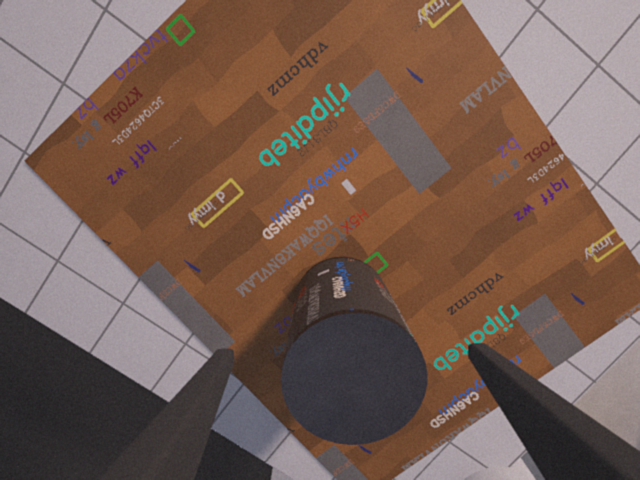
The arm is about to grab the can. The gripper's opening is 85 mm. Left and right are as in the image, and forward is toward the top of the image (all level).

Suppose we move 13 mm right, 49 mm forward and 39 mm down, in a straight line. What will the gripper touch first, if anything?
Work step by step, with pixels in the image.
Path of the gripper's tip: (350, 352) to (374, 205)
Height above the table: 153 mm to 114 mm
Nothing is in the way.
Answer: Nothing

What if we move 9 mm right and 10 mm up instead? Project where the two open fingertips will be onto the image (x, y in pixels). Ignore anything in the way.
(252, 370) and (505, 364)

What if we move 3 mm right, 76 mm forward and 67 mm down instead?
(263, 147) and (432, 143)

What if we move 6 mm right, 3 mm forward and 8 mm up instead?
(244, 360) and (494, 354)

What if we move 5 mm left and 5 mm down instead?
(225, 348) and (449, 343)

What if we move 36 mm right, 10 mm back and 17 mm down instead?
(330, 357) and (534, 352)

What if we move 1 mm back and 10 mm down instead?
(240, 344) and (457, 339)

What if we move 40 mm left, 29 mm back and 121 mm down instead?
(218, 304) and (338, 301)
